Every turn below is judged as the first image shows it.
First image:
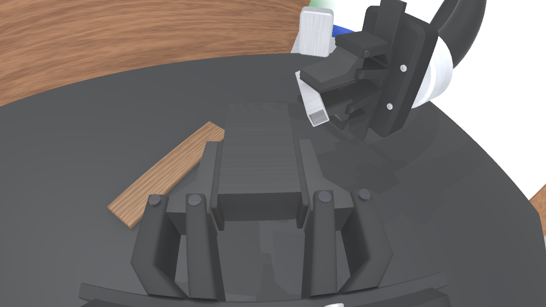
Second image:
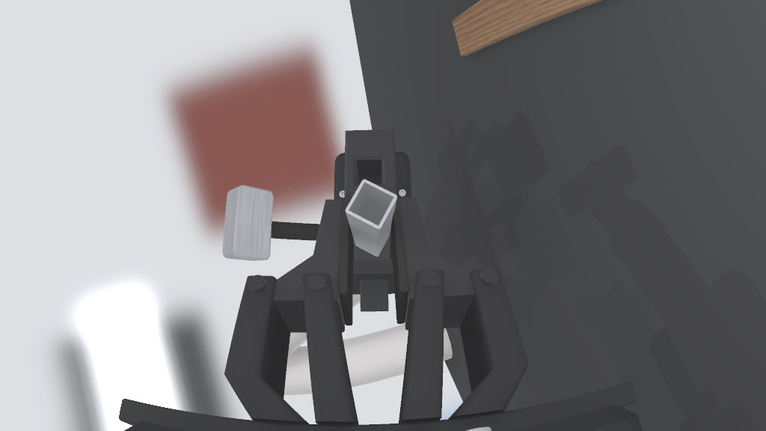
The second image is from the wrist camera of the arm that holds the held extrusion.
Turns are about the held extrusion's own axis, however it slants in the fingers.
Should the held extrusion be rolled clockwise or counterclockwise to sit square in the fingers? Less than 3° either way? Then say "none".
Clockwise
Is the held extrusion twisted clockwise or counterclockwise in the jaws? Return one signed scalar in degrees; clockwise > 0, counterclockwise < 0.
-30
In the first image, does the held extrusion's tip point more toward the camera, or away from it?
Toward
